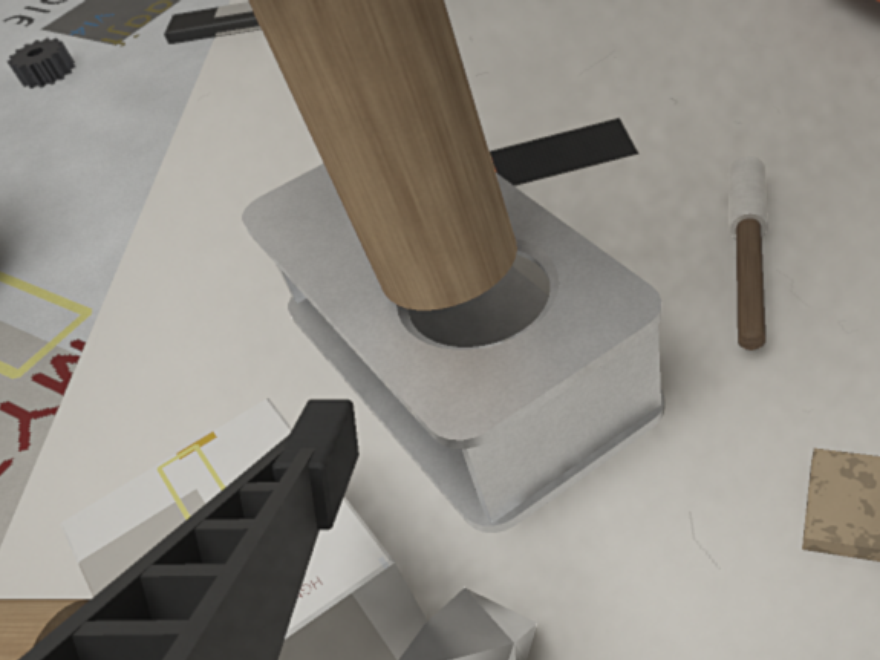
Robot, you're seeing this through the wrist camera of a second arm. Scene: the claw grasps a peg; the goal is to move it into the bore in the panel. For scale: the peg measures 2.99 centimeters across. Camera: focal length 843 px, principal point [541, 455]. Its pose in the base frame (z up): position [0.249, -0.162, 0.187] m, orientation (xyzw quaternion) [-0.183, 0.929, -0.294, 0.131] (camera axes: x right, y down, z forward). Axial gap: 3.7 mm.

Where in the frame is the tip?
[448, 262]

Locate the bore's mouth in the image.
[477, 289]

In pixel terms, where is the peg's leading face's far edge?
[438, 225]

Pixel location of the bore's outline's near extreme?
[491, 338]

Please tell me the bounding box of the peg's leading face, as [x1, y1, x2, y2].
[381, 219, 517, 309]

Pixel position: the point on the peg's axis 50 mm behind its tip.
[356, 19]

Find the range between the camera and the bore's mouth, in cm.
18.0 cm

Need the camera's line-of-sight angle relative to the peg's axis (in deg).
57°

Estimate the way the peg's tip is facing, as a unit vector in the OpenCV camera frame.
[0.22, 0.64, 0.74]

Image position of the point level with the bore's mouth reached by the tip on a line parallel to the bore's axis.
[452, 276]

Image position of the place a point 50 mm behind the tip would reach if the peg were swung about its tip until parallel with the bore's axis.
[379, 24]

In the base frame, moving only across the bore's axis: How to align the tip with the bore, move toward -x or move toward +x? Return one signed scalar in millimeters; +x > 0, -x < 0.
-7

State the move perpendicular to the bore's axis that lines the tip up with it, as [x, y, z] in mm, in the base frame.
[-7.3, 2.2, 0.0]

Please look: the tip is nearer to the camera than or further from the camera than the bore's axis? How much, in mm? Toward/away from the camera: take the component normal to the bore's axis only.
further, 6 mm

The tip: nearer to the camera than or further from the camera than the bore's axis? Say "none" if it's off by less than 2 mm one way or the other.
further

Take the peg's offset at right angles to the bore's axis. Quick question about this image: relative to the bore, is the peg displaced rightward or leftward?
It's displaced leftward.

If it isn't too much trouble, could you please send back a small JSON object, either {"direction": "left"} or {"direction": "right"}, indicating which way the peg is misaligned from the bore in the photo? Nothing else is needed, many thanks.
{"direction": "left"}

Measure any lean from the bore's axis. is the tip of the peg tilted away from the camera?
no

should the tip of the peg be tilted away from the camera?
yes

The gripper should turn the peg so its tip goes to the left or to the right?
So the tip goes to the left.

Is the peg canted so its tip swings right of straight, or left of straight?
Right
